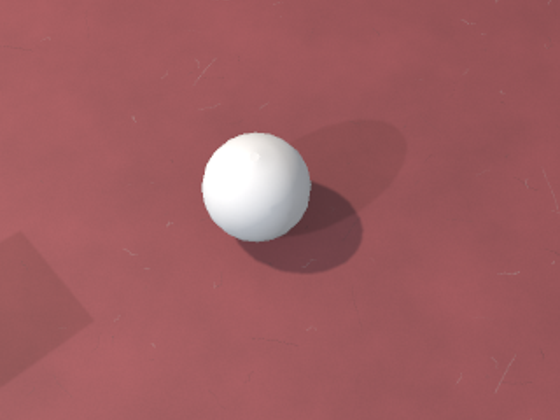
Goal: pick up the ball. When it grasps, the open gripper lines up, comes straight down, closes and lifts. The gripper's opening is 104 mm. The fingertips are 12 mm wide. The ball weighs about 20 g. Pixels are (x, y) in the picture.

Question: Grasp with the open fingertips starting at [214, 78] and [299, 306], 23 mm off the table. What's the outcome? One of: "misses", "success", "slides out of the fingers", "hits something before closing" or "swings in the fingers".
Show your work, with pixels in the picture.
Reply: Way in: clear.
The fingers overlap it by 17 mm from their tips.
Width at the pads: 38 mm
Once gripped, the pads press on it about 10° from head-on.
Weight: about 20 g
Center of mass: [256, 187], 1 mm horizontally from the middle of where it's gripped
The pads can hold that.
Answer: success
